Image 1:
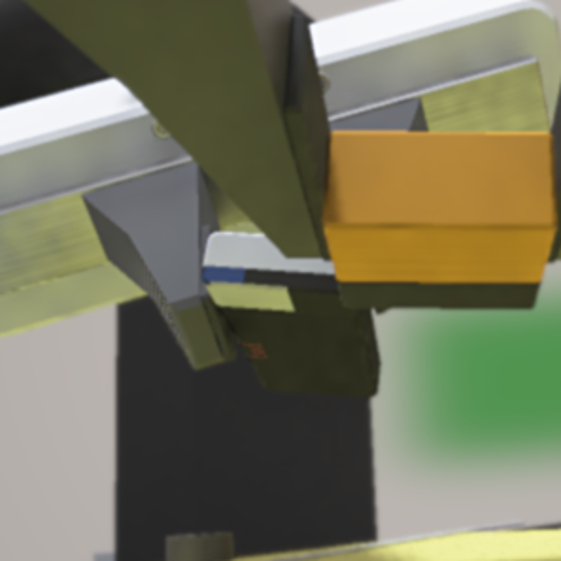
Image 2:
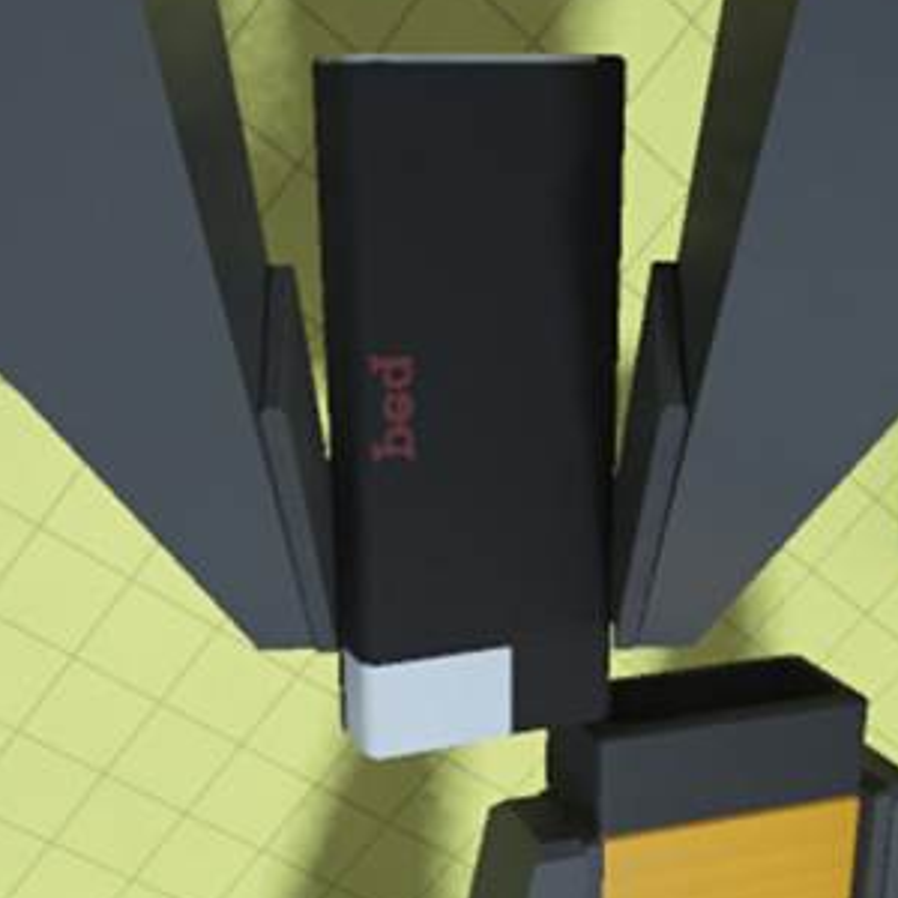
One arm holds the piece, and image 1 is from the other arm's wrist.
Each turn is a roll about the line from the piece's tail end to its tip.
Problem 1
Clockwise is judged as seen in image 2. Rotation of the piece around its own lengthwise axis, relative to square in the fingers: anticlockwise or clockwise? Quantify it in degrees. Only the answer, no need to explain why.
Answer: 23° anticlockwise

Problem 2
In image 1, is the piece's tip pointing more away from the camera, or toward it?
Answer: toward
